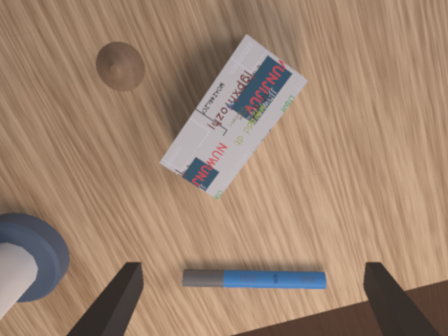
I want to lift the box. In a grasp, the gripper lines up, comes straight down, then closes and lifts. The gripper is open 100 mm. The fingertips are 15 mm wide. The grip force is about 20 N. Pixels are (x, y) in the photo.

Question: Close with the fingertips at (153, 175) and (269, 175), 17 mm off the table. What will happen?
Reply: It slips out as the fingers close.
